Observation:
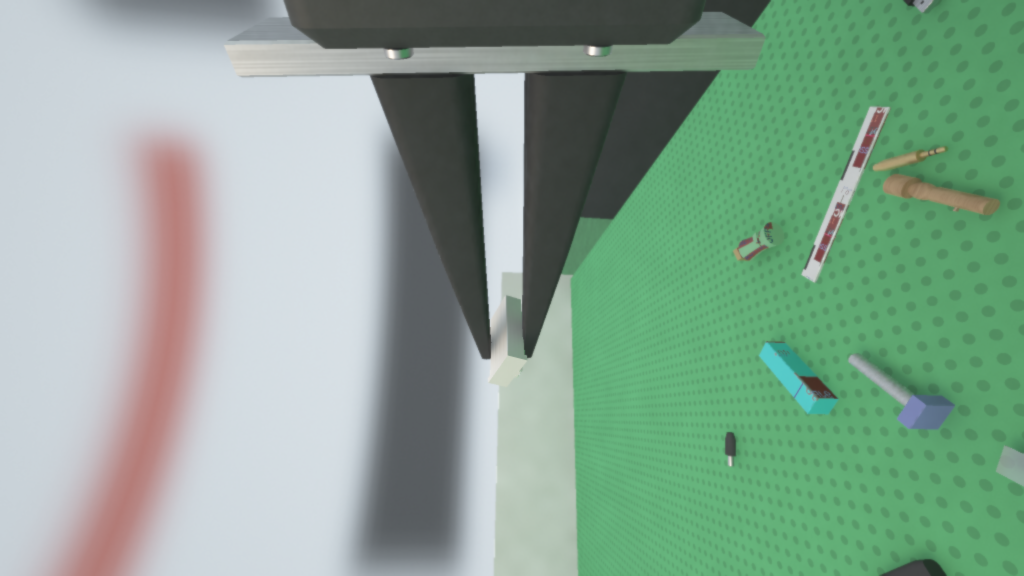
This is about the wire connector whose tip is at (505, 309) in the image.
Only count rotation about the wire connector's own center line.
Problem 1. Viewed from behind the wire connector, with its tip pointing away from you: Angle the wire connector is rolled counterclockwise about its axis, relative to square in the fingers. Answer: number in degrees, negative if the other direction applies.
-25

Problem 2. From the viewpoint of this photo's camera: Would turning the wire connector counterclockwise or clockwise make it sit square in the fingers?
Counterclockwise

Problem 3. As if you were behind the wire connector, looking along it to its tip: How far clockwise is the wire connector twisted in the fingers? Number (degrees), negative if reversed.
25

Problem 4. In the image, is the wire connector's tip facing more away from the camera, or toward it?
Away

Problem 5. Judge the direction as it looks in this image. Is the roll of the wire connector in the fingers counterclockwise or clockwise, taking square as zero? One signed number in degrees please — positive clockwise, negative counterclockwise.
25
